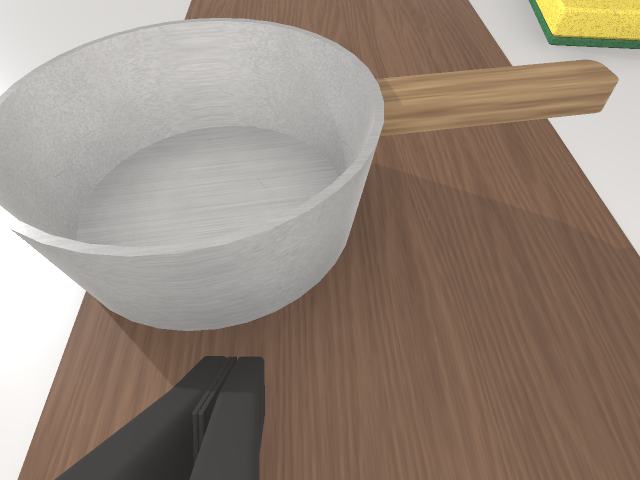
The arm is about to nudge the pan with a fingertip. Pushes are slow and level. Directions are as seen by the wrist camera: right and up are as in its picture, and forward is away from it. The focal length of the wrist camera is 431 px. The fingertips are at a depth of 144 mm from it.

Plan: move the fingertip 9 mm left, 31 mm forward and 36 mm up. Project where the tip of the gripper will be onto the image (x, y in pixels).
[225, 273]

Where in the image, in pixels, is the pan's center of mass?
[220, 174]

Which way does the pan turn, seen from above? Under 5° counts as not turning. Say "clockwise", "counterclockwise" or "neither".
neither
